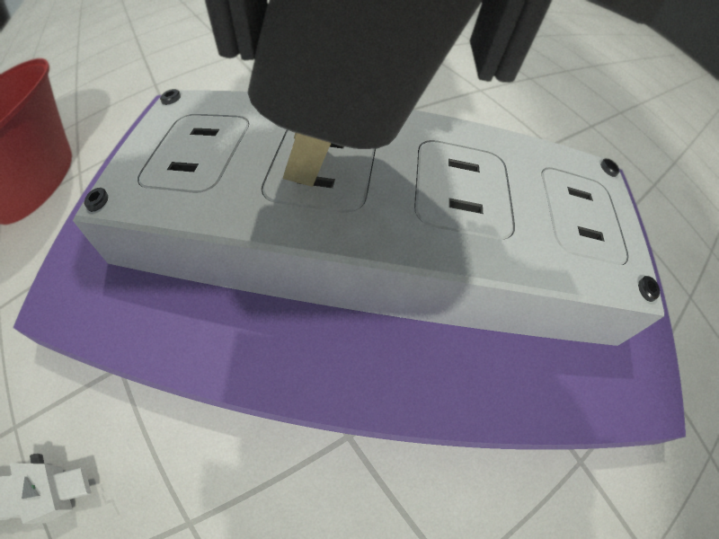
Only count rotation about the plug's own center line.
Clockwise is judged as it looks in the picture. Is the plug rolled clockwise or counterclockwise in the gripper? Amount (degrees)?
Clockwise, 0.1°

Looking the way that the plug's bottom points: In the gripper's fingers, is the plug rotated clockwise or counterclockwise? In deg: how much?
Clockwise, 0.1°
